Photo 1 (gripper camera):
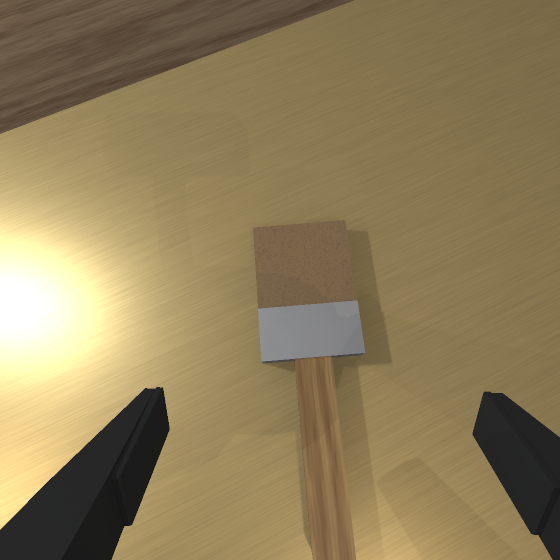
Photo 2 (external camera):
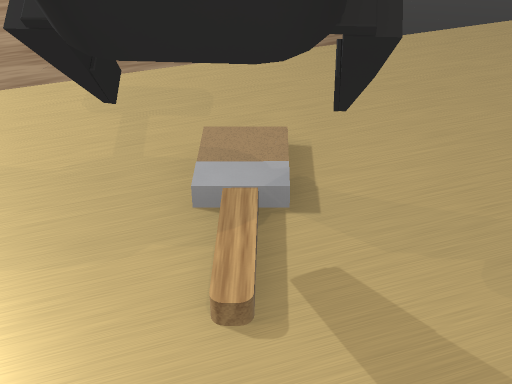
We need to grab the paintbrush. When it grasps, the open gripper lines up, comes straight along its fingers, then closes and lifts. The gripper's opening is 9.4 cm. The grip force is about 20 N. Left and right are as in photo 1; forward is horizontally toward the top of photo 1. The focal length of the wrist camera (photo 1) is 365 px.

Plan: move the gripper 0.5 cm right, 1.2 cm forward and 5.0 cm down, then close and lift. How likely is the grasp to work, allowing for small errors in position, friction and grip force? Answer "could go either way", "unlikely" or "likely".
unlikely

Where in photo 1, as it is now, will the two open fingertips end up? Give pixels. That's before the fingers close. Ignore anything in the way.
[216, 373] and [428, 376]

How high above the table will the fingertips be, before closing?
2.4 cm
